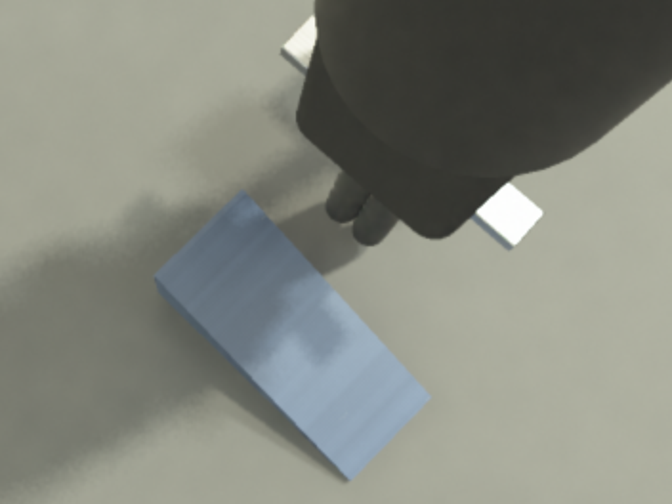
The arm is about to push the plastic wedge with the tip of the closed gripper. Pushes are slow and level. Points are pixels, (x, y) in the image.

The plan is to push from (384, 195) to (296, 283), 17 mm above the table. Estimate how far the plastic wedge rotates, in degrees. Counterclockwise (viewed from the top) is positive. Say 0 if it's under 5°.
0
